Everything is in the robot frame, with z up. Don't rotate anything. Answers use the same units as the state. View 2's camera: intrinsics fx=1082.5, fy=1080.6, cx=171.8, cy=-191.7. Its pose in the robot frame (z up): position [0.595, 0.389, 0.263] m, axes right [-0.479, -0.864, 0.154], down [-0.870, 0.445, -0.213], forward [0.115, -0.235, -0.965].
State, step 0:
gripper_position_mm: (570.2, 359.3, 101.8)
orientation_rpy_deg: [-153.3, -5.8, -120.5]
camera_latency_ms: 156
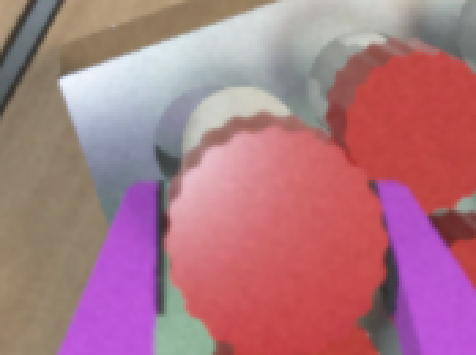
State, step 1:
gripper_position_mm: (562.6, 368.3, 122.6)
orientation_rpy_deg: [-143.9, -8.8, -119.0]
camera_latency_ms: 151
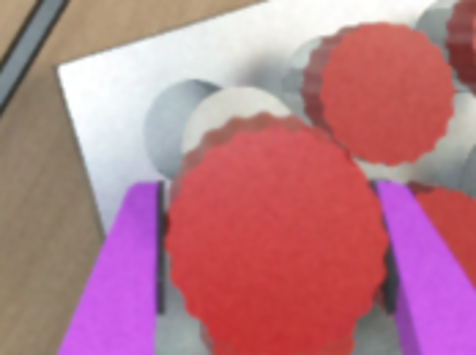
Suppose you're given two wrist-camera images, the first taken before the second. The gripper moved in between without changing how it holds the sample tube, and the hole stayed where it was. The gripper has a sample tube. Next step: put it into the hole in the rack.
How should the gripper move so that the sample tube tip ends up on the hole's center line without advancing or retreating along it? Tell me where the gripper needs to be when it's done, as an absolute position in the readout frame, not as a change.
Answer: (563.1, 369.9, 122.6)
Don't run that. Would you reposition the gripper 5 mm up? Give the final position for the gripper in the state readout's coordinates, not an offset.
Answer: (562.6, 368.3, 127.6)
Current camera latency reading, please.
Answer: 151 ms
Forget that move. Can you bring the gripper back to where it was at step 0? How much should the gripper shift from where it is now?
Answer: (7.6, -9.0, -20.8)
